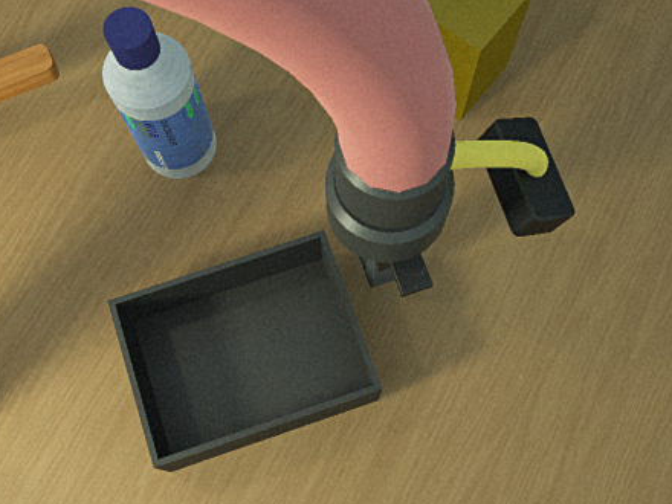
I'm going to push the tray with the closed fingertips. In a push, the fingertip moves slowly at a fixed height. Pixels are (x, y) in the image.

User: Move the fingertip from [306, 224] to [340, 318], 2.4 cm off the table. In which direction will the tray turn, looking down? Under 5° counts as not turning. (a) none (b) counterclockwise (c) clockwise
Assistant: c

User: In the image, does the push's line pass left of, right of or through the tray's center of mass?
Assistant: Right of it

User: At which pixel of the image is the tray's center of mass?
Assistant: [248, 354]

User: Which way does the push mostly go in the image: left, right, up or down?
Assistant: down
